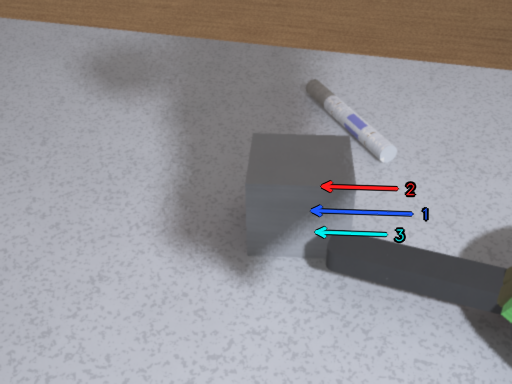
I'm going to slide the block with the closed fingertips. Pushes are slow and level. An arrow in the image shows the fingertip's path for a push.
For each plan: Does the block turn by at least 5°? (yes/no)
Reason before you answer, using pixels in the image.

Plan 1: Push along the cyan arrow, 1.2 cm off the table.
Center of mass: (299, 194)
Path: (385, 234) to (316, 232)
Looking along the push, its line passes 1.9 cm left of the center of mass.
Pushing on the left turns it clockwise.
Answer: yes
